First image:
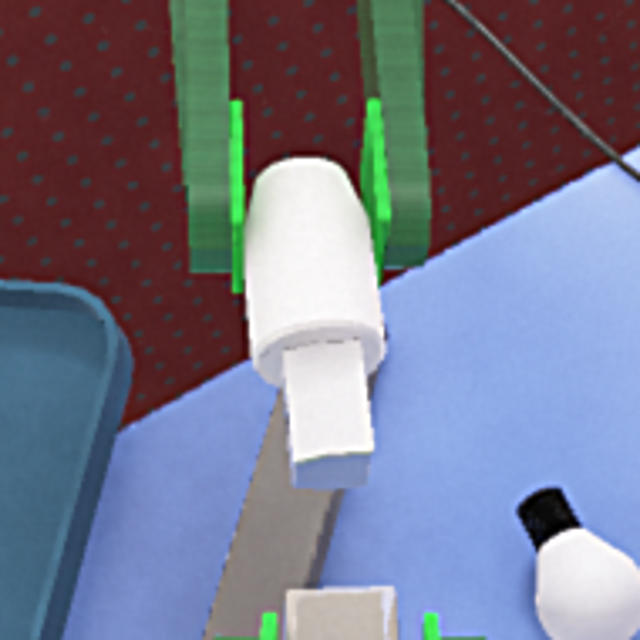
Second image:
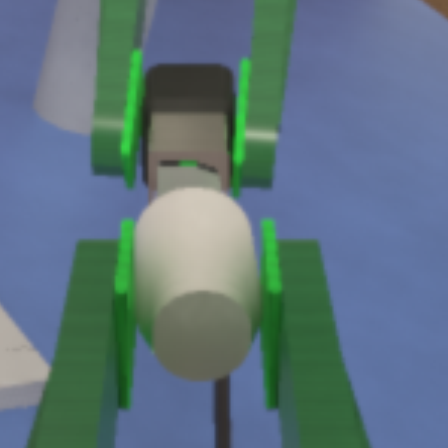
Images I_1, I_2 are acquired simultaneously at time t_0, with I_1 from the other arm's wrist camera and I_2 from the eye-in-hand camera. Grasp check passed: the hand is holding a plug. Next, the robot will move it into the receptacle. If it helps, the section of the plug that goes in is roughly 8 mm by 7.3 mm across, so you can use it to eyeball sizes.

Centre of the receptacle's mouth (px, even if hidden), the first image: (337, 607)
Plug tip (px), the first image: (332, 473)
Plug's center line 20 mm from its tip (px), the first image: (311, 289)
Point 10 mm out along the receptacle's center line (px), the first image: (331, 508)
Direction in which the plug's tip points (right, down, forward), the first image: [0.11, 0.89, -0.44]
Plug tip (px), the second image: (188, 196)
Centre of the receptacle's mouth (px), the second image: (188, 189)
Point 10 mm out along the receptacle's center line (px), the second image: (187, 224)
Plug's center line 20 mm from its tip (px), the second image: (196, 276)
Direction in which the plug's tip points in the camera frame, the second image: [-0.06, -0.32, 0.94]
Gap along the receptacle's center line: 11.7 mm
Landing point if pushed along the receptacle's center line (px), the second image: (188, 157)
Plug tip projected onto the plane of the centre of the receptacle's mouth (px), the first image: (339, 591)
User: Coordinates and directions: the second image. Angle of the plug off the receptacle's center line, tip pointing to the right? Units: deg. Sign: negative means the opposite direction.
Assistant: -3
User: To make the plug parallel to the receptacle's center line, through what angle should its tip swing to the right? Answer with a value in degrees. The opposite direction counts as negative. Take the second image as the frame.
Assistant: 3
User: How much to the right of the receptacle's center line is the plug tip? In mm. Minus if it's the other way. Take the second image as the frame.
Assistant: 0.0
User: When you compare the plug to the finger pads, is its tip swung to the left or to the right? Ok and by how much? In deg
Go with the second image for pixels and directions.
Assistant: 3° left
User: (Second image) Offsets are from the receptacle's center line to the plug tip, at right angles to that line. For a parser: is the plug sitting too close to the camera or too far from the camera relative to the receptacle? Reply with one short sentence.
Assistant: It is too close to the camera.
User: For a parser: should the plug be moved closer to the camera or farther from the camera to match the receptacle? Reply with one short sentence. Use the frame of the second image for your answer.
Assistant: It should be moved farther from the camera.
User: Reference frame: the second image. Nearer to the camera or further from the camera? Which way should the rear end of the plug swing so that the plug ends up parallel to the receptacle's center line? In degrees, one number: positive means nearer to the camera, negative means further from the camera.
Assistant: 0
